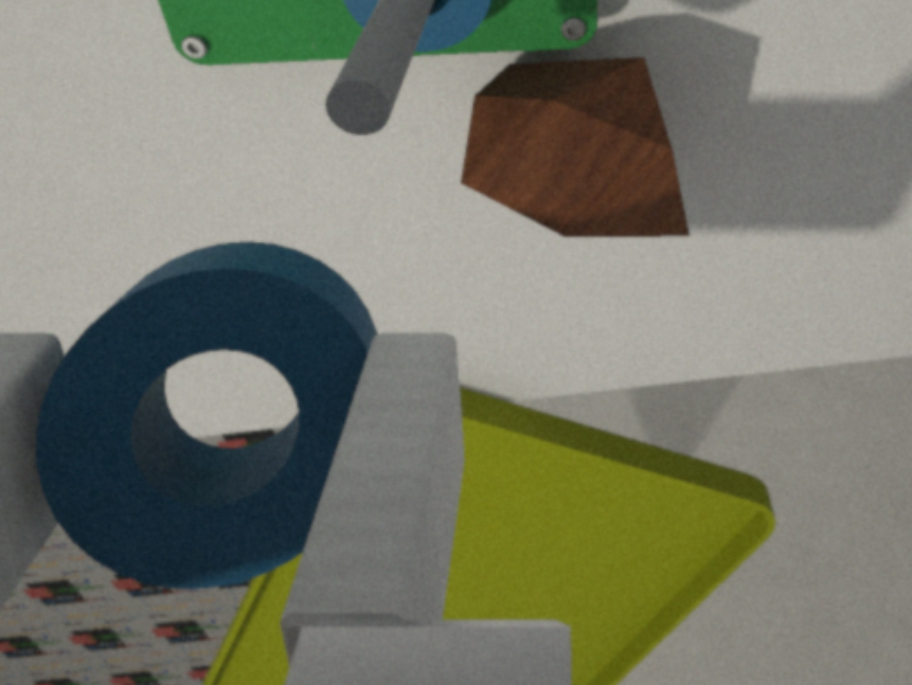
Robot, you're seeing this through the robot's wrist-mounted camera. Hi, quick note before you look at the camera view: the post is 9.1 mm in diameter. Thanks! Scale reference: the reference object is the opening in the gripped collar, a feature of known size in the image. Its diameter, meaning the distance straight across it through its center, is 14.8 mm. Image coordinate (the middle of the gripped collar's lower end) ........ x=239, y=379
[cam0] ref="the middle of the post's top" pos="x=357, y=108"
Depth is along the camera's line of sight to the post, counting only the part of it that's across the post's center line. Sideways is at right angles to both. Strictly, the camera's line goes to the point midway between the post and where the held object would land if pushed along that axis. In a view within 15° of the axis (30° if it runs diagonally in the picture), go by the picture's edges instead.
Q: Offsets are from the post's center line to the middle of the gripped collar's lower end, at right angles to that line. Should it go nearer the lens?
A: Yes
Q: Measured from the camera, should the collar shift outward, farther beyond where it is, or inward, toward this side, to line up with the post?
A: Inward
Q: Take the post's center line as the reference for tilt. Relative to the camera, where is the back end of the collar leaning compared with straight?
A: Toward the camera
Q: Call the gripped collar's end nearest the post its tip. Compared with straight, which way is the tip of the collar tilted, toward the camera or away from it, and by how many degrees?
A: Away from the camera, 30°
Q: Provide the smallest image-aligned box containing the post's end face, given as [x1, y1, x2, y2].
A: [325, 80, 390, 135]
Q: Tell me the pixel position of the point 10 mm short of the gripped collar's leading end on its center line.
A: x=218, y=424
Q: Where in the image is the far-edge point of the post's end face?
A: x=347, y=132
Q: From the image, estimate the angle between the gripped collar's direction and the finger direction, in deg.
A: 25
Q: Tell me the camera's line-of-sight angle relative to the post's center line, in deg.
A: 35
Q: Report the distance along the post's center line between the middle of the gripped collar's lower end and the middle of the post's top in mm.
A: 34 mm
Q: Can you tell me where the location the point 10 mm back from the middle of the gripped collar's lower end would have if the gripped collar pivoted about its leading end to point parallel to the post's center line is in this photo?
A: x=199, y=467
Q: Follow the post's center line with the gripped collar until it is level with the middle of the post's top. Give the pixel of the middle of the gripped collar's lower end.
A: x=326, y=185
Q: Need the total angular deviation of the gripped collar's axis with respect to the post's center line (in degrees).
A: 30
